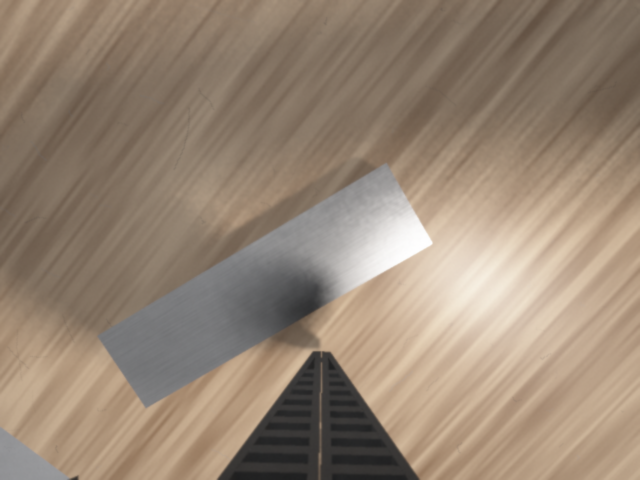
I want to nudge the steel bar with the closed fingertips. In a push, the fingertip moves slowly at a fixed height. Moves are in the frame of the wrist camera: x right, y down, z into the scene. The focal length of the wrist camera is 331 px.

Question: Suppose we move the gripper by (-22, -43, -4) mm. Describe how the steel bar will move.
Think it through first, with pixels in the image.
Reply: The push goes from (321, 356) to (274, 264).
In the image, it goes mostly up.
The center of mass is at (265, 285).
The push's line passes right of the center of mass.
Pushing up, right of the center of mass, turns it counterclockwise.
Answer: It slides, and turns counterclockwise by about 15° (seen from above).

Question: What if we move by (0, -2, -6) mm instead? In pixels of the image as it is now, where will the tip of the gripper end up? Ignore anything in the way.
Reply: (321, 356)

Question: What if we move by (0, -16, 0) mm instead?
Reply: (321, 321)
